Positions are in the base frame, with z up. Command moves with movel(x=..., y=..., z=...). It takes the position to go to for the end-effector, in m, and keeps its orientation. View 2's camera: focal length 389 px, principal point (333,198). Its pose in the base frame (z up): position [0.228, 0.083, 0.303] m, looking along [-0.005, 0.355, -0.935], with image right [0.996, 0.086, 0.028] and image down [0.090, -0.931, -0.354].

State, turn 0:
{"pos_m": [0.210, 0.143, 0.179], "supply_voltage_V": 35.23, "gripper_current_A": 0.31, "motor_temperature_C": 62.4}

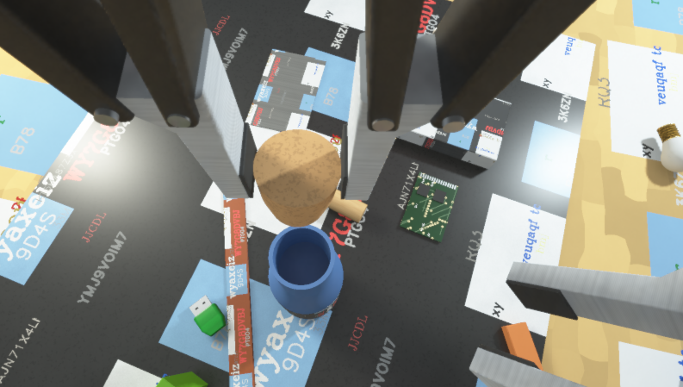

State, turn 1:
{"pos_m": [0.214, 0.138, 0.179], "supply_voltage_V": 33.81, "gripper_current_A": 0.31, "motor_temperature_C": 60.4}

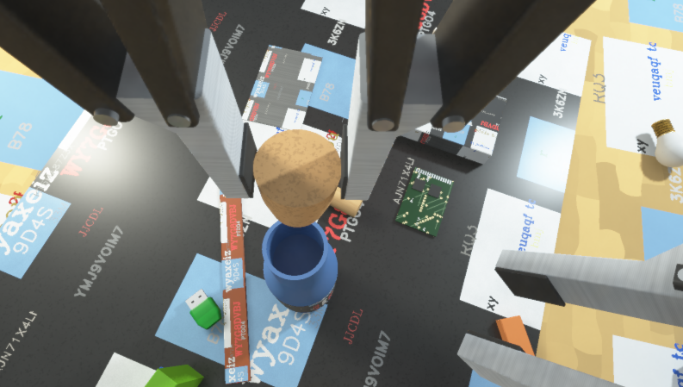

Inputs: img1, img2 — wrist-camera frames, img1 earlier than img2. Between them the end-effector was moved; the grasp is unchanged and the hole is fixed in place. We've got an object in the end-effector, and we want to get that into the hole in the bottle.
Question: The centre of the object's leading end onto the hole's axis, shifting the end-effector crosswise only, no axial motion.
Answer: movel(x=0.211, y=0.129, z=0.179)

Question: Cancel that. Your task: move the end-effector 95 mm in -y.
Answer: movel(x=0.214, y=0.043, z=0.179)

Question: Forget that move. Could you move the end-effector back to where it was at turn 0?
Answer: movel(x=0.210, y=0.143, z=0.179)
